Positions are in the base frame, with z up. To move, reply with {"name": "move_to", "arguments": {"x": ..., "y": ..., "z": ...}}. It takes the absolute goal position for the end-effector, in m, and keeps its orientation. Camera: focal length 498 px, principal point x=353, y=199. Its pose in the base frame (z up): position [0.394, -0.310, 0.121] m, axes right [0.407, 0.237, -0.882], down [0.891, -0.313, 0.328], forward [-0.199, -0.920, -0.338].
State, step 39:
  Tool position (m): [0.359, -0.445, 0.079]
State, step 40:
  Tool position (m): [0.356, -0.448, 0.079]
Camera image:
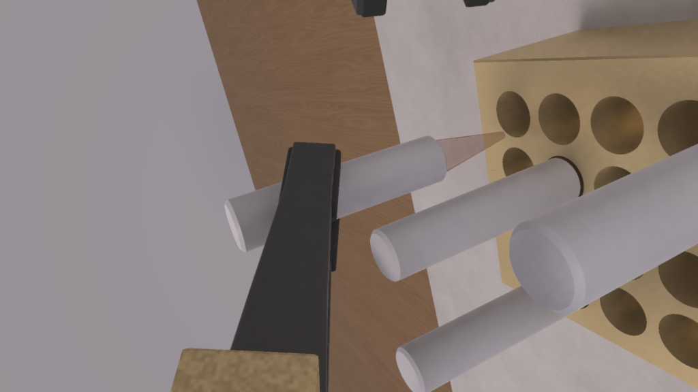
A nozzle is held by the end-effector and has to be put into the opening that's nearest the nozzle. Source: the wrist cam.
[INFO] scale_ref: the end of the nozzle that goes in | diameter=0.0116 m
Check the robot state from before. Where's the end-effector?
[0.356, -0.448, 0.079]

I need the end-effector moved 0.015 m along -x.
{"name": "move_to", "arguments": {"x": 0.341, "y": -0.448, "z": 0.079}}

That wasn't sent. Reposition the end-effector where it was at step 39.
{"name": "move_to", "arguments": {"x": 0.359, "y": -0.445, "z": 0.079}}
